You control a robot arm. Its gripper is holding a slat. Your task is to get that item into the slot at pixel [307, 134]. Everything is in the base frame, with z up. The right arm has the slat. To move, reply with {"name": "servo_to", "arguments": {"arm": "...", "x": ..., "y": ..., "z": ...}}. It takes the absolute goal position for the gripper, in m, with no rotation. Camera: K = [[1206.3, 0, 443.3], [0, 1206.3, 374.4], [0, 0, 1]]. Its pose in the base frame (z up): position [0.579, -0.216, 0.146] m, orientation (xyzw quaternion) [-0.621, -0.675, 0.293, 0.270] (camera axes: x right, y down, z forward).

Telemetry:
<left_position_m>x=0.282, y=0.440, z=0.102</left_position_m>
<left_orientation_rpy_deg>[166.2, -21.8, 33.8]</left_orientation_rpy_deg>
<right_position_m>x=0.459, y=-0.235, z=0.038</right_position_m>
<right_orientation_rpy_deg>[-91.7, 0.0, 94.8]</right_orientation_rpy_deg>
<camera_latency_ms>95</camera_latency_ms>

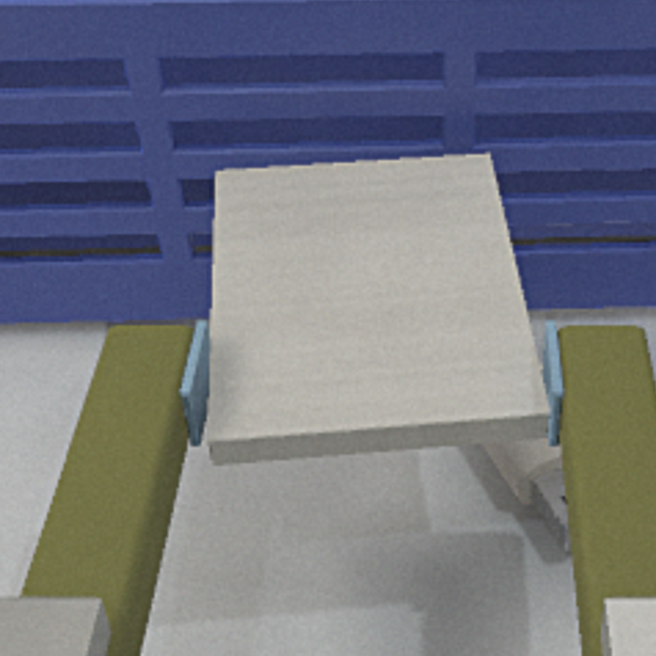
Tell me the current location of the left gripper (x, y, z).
x=0.282, y=0.440, z=0.102

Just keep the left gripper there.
{"name": "servo_to", "arguments": {"arm": "left", "x": 0.282, "y": 0.440, "z": 0.102}}

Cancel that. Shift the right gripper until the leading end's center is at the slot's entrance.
{"name": "servo_to", "arguments": {"arm": "right", "x": 0.452, "y": -0.244, "z": 0.041}}
